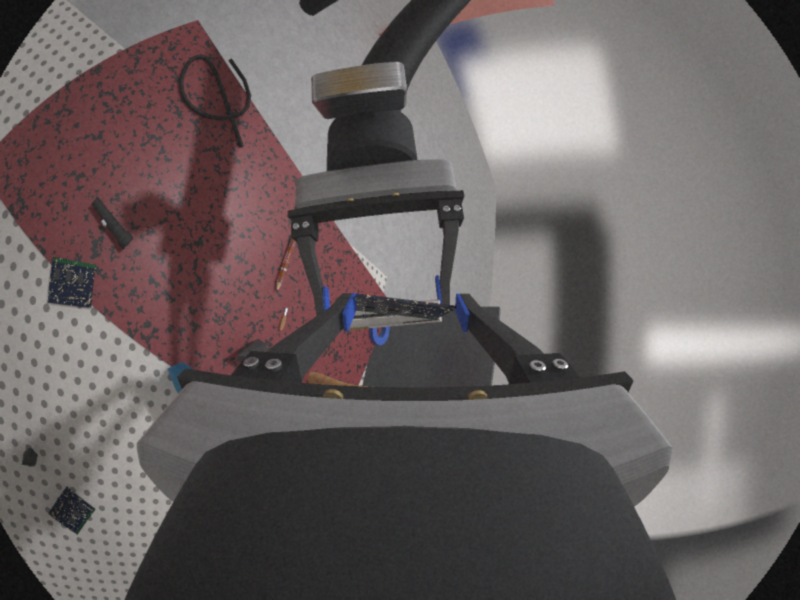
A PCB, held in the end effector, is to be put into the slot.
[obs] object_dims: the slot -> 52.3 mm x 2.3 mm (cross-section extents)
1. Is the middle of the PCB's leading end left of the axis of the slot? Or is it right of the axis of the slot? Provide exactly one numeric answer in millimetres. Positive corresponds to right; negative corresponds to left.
3.1

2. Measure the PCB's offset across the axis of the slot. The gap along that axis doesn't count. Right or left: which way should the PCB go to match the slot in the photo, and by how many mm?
Left, 3.1 mm

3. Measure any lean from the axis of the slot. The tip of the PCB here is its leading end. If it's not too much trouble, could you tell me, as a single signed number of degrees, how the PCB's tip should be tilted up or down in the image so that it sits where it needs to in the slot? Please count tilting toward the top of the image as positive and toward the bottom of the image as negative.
+16°

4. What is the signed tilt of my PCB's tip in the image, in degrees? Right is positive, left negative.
-10°

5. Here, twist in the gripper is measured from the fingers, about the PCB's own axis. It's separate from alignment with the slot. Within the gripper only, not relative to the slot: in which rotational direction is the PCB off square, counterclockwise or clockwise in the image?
Clockwise

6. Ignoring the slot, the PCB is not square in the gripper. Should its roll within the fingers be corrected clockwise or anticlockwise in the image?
Anticlockwise

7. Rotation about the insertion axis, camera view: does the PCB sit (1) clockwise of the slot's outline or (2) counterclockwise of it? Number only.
1

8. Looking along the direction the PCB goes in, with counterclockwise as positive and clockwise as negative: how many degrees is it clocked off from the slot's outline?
-12°

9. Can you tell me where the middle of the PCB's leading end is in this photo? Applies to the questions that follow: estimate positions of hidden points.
[396, 314]

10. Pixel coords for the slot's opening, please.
[391, 314]

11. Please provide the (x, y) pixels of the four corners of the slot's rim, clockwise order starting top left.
[352, 316], [431, 308], [432, 312], [352, 319]

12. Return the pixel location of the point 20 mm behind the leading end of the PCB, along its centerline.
[401, 308]

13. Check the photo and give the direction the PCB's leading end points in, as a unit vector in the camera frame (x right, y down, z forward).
[-0.15, 0.20, 0.97]

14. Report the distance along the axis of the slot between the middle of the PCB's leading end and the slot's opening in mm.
Unclear from nearly end-on: about 1 to 21 mm. A side view would settle it.

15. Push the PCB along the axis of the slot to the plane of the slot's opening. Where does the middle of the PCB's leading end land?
[396, 313]
